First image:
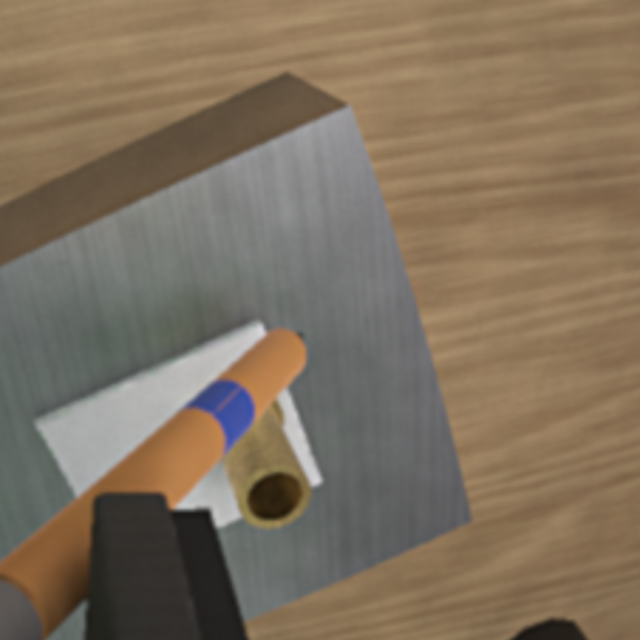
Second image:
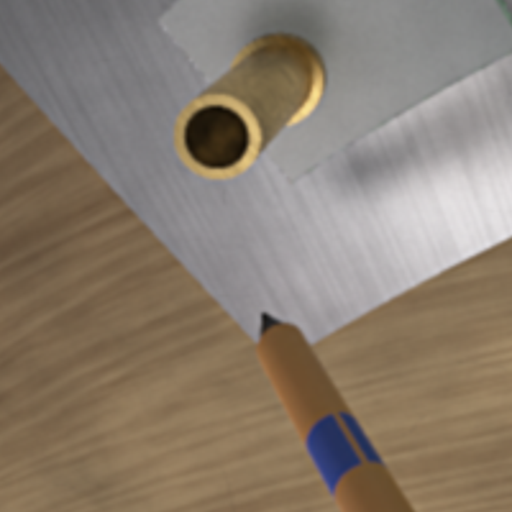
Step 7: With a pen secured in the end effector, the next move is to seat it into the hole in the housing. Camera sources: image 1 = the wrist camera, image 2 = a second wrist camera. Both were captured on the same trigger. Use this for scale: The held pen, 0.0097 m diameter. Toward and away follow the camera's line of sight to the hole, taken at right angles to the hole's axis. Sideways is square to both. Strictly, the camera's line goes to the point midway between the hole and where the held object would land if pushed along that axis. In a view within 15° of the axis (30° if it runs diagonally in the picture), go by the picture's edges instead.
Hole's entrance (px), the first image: (274, 497)
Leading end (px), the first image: (300, 335)
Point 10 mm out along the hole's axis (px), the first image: (285, 523)
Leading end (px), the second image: (263, 314)
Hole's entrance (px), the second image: (216, 137)
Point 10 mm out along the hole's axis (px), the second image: (194, 159)
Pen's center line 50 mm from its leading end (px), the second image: (347, 460)
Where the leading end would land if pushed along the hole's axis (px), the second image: (264, 313)
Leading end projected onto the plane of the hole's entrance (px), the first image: (299, 334)
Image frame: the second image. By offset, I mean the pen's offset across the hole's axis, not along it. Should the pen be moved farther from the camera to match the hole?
No
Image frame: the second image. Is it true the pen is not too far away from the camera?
No
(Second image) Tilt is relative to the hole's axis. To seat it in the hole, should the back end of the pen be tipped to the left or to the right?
left
